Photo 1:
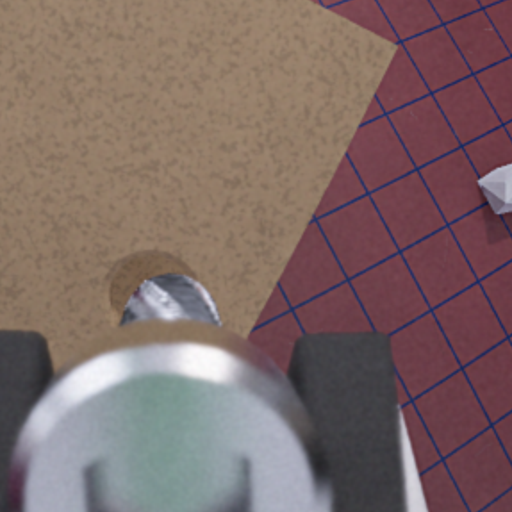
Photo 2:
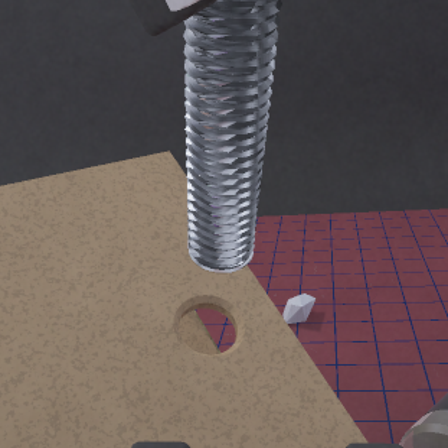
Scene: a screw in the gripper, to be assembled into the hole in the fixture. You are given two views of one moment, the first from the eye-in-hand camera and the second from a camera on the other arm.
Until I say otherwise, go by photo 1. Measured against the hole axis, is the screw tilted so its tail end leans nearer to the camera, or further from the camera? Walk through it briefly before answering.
If it were straight, the screw would be seen about 20° from end-on
It's seen about 9° from end-on
Its tail end leans 20 - 9 = 11° nearer to the camera, so its tip points further from the camera
=> nearer

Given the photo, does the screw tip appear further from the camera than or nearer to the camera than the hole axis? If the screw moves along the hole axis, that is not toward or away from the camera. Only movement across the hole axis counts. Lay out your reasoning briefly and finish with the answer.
Photo 1: tip at (170, 318), hole at (151, 297)
Photo 2: tip at (220, 251), hole at (209, 325)
Let g be the gap along the axis, d the offset away from photo 1's camera, and s the offset to the right in photo 1
s ≈ 3.7 mm
In photo 1 it looks 3.3 mm out along the axis: 0.31 g + 0.95 d - 0.03 s = 3.3
In photo 2 it looks 17.6 mm out along the axis: 0.54 g - 0.3 d + 0.78 s = 17.6
Solving: g = 24.8 mm, d = -4.5 mm
=> nearer

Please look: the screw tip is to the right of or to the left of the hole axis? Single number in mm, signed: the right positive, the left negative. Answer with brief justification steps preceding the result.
Tip at (170, 318), hole at (151, 297)
Gap along the axis ≈ 24.7 mm
Pushed straight in, it lands at (170, 276)
Its miss has a component of 19.0 px to the right
Scale that way ≈ 5.14 px/mm
Offset = 19.0 / 5.14 = 3.7 mm
=> +3.7

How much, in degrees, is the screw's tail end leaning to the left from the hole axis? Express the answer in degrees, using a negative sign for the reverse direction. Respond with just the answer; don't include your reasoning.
0
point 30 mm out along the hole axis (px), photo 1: (147, 354)
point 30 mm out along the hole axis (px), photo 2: (231, 257)
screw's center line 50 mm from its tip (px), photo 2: (230, 44)
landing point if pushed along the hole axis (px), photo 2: (204, 306)

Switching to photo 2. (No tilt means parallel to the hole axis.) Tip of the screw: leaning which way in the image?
Right

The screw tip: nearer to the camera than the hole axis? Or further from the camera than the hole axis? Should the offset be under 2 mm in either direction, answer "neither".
further

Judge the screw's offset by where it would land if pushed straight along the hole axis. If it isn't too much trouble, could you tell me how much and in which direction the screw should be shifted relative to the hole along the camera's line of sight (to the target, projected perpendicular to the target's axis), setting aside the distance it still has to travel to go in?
5.2 mm toward the camera

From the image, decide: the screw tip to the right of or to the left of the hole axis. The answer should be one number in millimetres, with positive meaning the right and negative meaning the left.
-2.9
